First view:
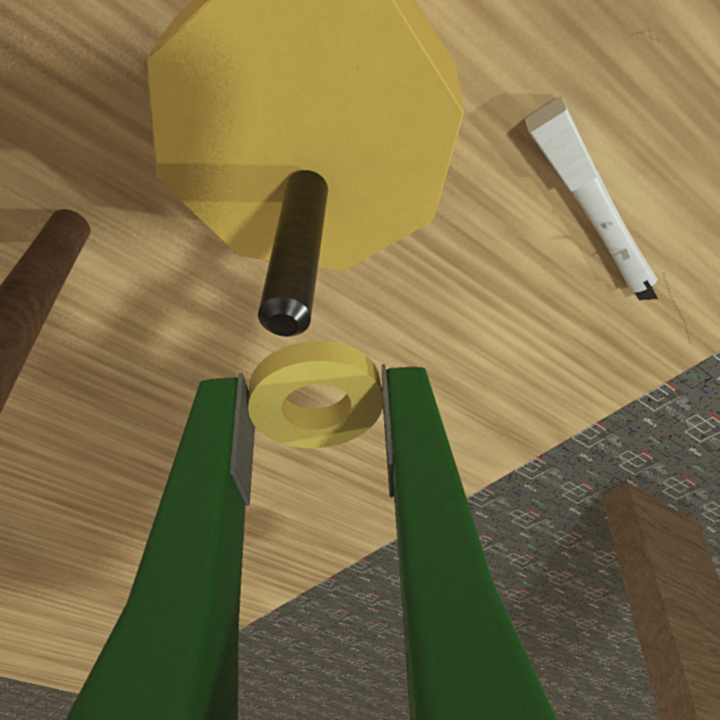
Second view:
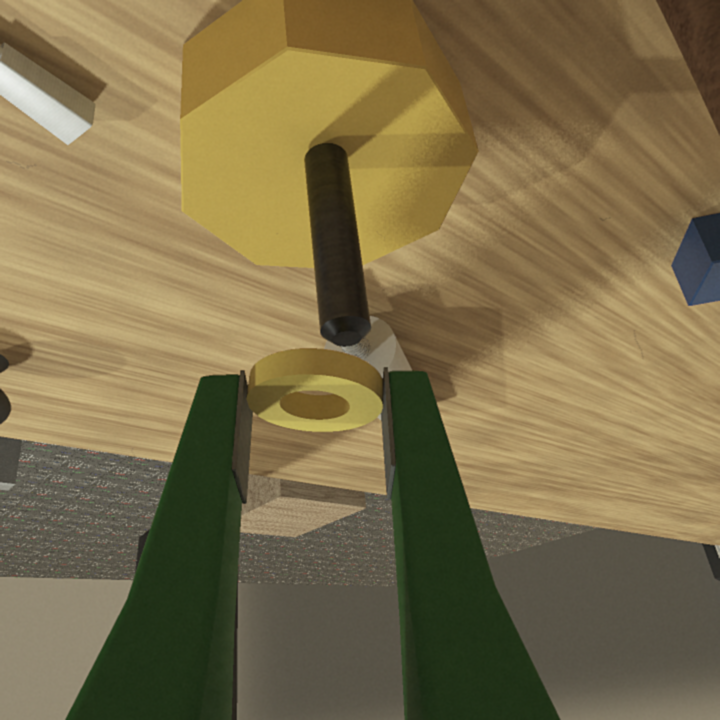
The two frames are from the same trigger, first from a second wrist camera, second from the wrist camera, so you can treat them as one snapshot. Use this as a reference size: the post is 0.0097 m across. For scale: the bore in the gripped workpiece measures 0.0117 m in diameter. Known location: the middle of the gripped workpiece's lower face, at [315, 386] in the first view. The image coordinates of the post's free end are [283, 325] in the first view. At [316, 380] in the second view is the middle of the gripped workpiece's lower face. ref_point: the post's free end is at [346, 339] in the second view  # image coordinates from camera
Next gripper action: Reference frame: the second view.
Tilt the gripped workpiece's back end 8° right, pivoting on its leading end. Move the gripped workpiece 6.0 mm right and 5.1 mm farther from the camera. Then slide it straight on.
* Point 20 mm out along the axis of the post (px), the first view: [267, 412]
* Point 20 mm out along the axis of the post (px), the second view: [358, 440]
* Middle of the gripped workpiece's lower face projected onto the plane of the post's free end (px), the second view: [312, 328]
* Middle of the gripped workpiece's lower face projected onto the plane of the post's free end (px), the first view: [320, 344]
